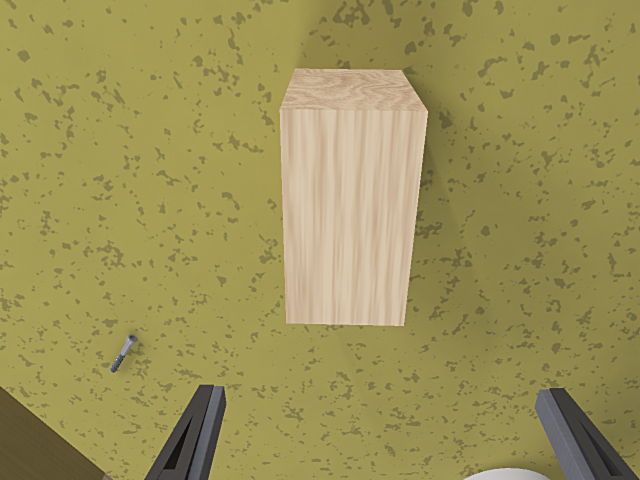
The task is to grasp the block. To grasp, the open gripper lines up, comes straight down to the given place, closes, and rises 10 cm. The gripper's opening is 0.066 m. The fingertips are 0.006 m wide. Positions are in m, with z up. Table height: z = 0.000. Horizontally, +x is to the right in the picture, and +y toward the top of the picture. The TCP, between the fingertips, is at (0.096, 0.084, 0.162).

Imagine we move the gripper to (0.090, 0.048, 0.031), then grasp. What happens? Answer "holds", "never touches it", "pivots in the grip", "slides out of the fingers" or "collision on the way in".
holds

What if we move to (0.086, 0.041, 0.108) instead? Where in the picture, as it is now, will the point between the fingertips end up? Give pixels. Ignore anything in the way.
(331, 367)

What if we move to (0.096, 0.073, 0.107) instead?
(363, 290)

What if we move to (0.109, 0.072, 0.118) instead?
(409, 315)

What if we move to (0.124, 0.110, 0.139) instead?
(500, 237)

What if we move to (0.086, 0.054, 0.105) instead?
(331, 332)

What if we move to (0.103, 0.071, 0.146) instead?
(399, 387)
